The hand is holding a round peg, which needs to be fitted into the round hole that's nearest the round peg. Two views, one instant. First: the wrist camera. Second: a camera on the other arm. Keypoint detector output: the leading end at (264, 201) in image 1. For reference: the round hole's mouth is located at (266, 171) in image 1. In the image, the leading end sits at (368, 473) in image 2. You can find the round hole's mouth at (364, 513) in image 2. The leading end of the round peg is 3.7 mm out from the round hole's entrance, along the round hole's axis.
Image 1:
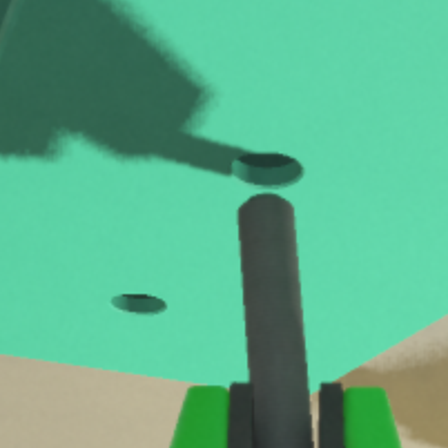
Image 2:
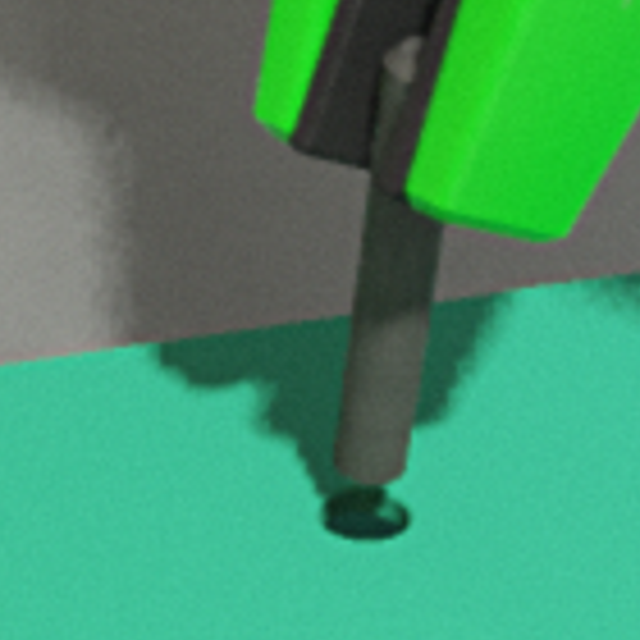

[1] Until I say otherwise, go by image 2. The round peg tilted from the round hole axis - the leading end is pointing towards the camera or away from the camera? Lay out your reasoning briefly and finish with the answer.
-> If it were straight, the round peg would be seen about 57° from end-on
It's seen about 54° from end-on
Its tail end leans 57 - 54 = 3° towards the camera, so its leading end points away from the camera
Answer: away

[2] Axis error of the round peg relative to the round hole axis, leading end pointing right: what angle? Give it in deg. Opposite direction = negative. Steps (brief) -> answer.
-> Leading end at (368, 473)
20 mm back along its center line: (399, 255)
If it were straight, that would be at (383, 247)
The difference has a component of 16.6 px right
At about 13.14 px/mm, that's 16.6 / 13.14 = 1.3 mm
Its tail end leans asin(1.3 / 20) = 4° that way, so its leading end points left
Answer: -4
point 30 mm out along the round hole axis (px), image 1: (263, 438)
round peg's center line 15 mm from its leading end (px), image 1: (274, 332)
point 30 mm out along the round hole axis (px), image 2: (387, 170)
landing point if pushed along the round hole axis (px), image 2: (365, 511)
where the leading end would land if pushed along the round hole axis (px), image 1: (265, 170)
